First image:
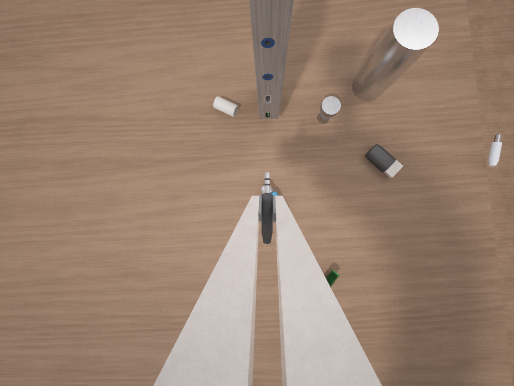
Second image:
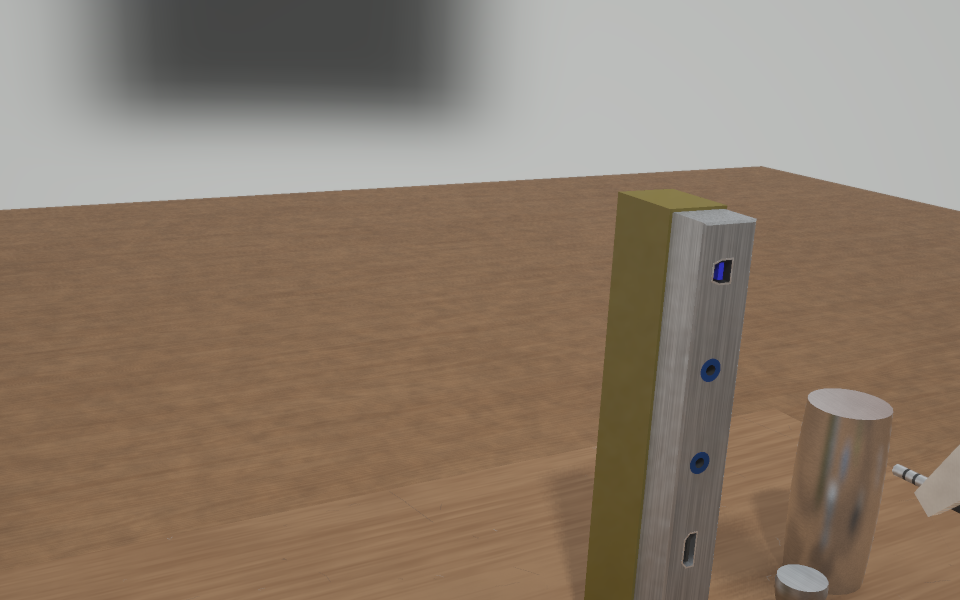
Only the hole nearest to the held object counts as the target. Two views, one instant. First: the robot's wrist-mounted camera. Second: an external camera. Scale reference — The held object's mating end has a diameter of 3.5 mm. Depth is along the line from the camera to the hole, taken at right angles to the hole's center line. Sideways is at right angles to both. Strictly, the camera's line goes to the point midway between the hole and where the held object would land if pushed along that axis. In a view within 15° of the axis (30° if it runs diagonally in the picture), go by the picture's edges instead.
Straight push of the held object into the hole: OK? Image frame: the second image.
No. Tilt the held object's back end 2.3 degrees toward the bottom of the picture, pivoting on its tip. Then slide it straight in.
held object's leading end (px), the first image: [267, 172]
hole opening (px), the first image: [267, 43]
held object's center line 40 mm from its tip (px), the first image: [267, 236]
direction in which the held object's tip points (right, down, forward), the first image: [0.01, -0.99, 0.12]
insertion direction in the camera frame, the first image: [0.00, -1.00, 0.07]
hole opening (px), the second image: [710, 370]
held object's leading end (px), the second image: [895, 468]
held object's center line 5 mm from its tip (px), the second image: [908, 475]
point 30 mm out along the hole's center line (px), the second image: [765, 399]
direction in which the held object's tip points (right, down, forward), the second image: [-0.43, -0.24, 0.87]
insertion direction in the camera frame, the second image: [-0.43, -0.29, 0.85]
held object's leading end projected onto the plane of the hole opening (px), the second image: [709, 369]
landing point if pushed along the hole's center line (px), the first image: [267, 42]
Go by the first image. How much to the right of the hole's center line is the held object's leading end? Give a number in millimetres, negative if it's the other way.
0
